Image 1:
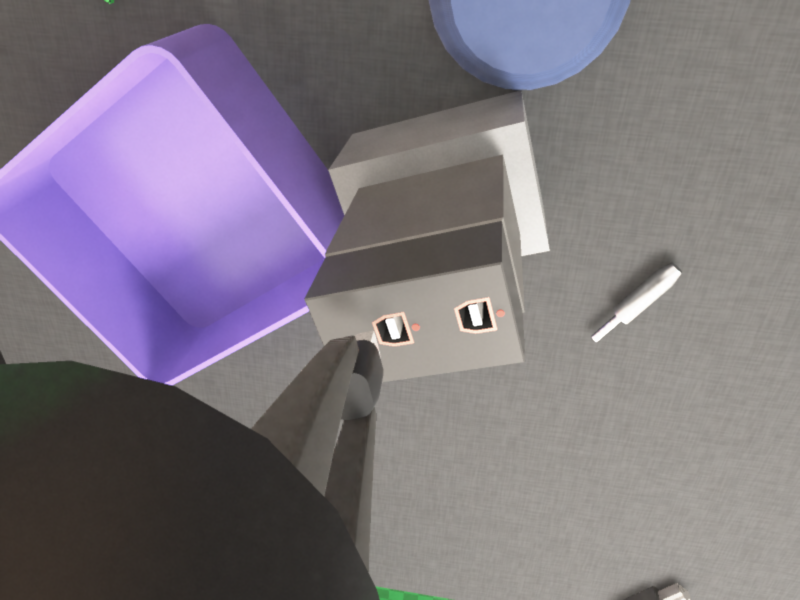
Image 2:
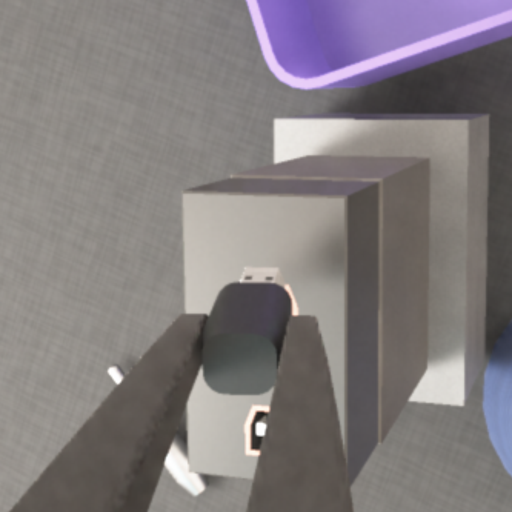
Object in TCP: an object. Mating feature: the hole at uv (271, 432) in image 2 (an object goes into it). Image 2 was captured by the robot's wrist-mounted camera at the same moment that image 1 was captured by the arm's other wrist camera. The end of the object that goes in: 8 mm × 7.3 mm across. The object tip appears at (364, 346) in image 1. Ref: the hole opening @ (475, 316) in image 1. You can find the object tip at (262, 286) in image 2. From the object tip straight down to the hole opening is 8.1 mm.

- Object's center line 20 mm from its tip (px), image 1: (355, 376)
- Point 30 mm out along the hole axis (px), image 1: (470, 388)
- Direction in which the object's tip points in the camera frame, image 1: [0.07, -0.28, 0.96]
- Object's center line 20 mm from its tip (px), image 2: (249, 332)
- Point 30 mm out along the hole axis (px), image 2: (209, 497)
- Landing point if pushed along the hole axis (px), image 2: (277, 277)
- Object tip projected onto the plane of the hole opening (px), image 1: (369, 329)
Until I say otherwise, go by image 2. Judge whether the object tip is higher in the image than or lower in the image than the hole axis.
Higher
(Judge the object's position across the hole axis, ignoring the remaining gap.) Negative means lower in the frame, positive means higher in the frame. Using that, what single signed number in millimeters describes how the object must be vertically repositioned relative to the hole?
-30 mm
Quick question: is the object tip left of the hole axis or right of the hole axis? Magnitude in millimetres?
Right, 1 mm
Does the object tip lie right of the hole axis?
Yes
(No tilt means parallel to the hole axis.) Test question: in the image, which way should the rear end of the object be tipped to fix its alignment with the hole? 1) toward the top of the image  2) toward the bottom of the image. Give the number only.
1
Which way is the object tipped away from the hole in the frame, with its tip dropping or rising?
rising
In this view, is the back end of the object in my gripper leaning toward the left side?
No
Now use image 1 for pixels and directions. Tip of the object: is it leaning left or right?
Left.
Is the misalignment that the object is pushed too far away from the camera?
Yes
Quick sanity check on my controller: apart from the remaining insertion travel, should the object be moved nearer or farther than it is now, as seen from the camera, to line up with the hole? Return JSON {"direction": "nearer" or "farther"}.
{"direction": "nearer"}
